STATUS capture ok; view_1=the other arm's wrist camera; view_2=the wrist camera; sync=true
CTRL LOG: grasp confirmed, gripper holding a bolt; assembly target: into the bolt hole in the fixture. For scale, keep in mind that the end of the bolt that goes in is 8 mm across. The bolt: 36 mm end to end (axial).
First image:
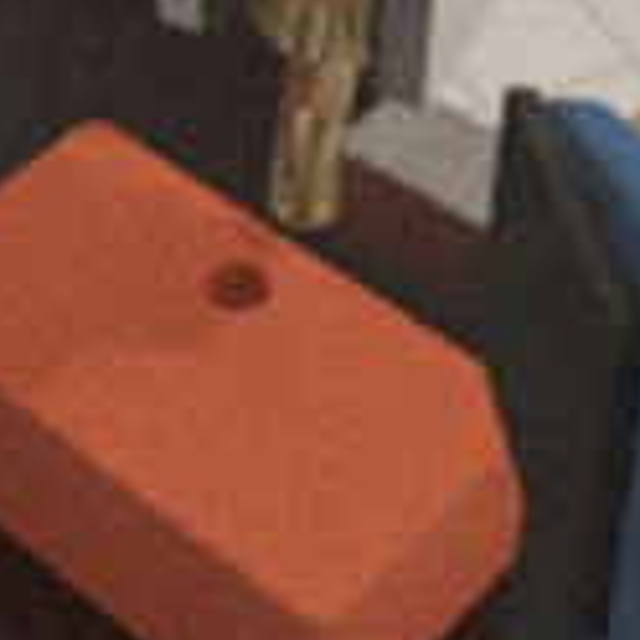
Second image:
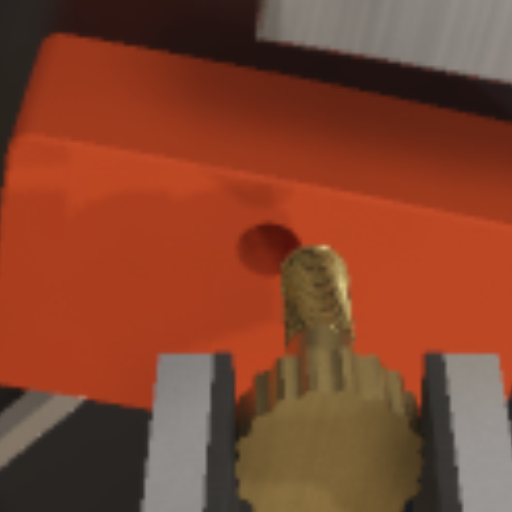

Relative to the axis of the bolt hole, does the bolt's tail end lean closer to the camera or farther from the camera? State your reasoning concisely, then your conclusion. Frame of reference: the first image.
Tip at [301, 206]
30 mm back along its center line: [329, 8]
If it were straight, that would be at [311, 18]
The difference has a component of 12.1 px farther from the camera
At about 5.63 px/mm, that's 12.1 / 5.63 = 2.1 mm
Its tail end leans asin(2.1 / 30) = 4° that way, so its tip points closer to the camera
Final answer: farther
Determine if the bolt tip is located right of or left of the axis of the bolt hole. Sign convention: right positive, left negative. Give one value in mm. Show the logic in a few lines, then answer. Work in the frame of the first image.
Tip at [301, 206], bolt hole at [237, 286]
Gap along the axis ≈ 11.9 mm
Pushed straight in, it lands at [298, 274]
Its miss has a component of 60.2 px right
Scale that way ≈ 8.03 px/mm
Offset = 60.2 / 8.03 = 7.5 mm
Final answer: +7.5
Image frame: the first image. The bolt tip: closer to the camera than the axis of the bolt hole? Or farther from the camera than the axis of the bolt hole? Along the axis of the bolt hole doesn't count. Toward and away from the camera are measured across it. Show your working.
The first image: tip at [301, 206], bolt hole at [237, 286]
The second image: tip at [313, 271], bolt hole at [269, 250]
Let g be the gap along the axis, d the offset away from the first image's camera, and s the offset to the right in the first image
s ≈ 7.5 mm
In the first image it looks 9.9 mm out along the axis: 0.68 g + 0.73 d - 0.01 s = 9.9
In the second image it looks 2.4 mm out along the axis: 0.59 g - 0.71 d - 0.37 s = 2.4
Solving: g = 11.9 mm, d = 2.6 mm
Final answer: farther
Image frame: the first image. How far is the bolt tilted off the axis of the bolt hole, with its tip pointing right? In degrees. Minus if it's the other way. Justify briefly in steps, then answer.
Tip at [301, 206]
30 mm back along its center line: [329, 8]
If it were straight, that would be at [311, 18]
The difference has a component of 18.5 px right
At about 8.75 px/mm, that's 18.5 / 8.75 = 2.1 mm
Its tail end leans asin(2.1 / 30) = 4° that way, so its tip points left
Final answer: -4
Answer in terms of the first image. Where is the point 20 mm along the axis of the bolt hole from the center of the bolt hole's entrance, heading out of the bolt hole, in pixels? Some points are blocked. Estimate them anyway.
[241, 170]
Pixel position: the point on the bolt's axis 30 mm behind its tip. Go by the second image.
[326, 427]
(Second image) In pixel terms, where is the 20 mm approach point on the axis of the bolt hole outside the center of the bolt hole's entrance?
[266, 352]
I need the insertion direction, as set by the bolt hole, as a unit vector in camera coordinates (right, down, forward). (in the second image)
[-0.01, -0.69, 0.73]
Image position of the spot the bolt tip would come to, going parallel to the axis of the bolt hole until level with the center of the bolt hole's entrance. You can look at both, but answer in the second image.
[313, 214]
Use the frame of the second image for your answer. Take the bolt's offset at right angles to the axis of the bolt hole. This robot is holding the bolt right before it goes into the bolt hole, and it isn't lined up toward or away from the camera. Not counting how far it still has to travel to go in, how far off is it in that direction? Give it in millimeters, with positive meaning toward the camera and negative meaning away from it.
+5.7 mm
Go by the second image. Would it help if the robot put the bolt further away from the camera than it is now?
Yes
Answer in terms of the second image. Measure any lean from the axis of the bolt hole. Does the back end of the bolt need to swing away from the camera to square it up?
Yes
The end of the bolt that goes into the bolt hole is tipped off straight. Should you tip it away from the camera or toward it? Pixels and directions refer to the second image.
toward
